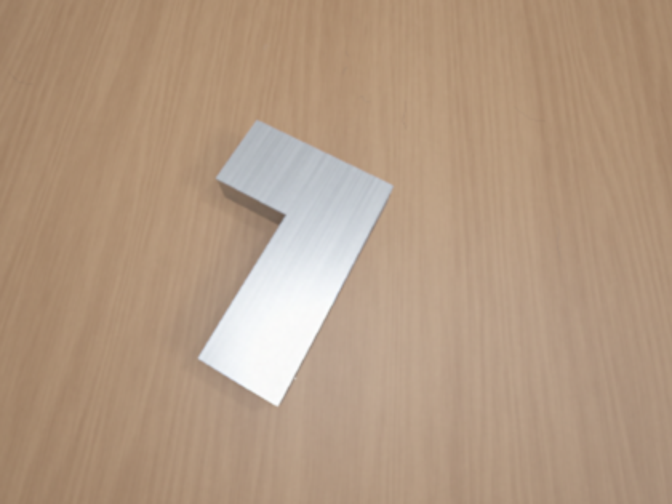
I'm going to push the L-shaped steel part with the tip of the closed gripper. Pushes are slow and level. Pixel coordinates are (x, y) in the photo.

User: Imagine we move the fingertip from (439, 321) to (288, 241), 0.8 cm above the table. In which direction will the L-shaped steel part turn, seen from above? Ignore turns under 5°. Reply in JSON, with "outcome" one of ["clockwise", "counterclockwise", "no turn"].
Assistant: {"outcome": "no turn"}
